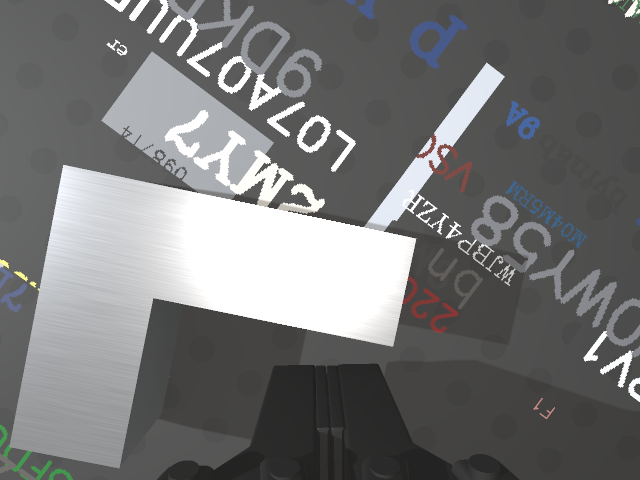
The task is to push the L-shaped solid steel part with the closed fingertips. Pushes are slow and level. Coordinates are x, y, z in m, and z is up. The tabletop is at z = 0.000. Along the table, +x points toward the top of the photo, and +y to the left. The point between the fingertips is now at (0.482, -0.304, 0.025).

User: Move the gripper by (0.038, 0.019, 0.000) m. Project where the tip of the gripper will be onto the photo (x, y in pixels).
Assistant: (244, 247)

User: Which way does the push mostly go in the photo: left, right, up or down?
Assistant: up

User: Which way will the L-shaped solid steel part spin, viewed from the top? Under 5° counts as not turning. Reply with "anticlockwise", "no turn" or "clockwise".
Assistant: anticlockwise
